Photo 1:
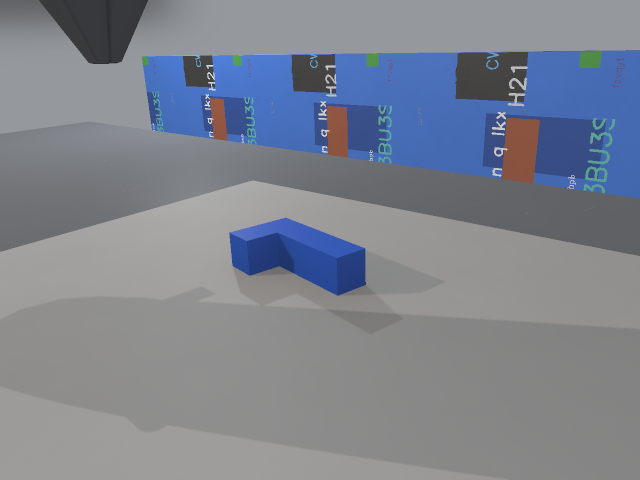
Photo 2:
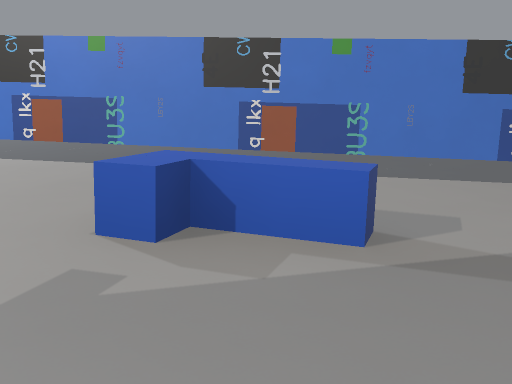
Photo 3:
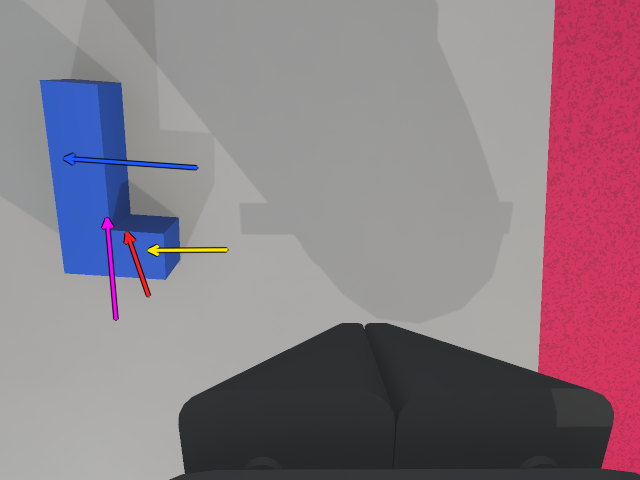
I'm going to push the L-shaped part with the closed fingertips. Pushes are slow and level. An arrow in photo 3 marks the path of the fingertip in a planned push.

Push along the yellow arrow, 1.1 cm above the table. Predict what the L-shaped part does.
It slides, and turns clockwise by about 20° (seen from above).

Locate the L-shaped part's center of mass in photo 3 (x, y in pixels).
[105, 194]
